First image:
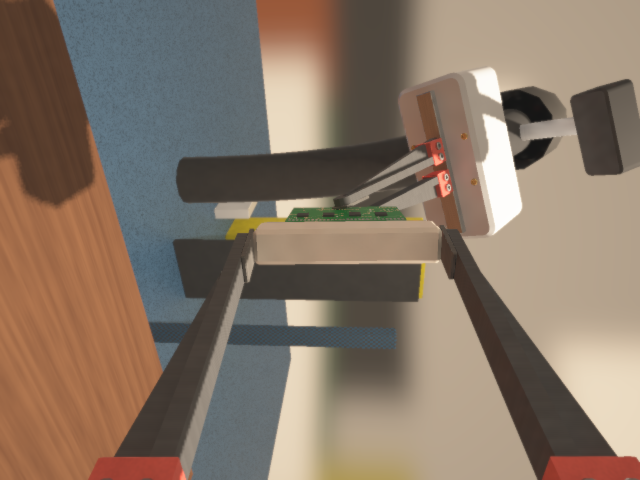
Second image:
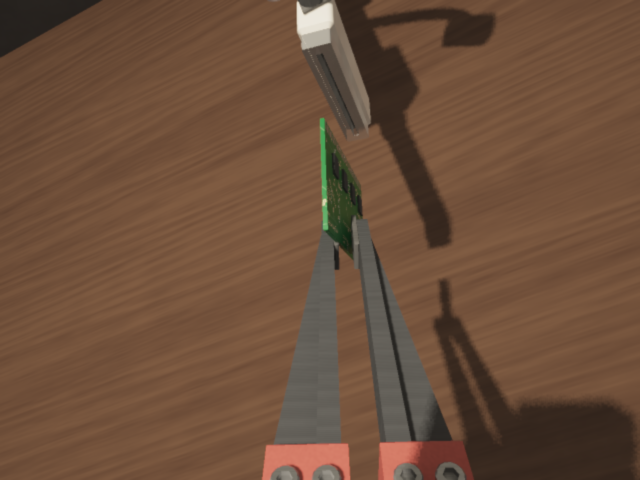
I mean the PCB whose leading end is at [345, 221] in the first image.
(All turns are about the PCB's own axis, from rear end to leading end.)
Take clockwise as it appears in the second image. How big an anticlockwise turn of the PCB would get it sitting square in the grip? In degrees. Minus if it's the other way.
-15
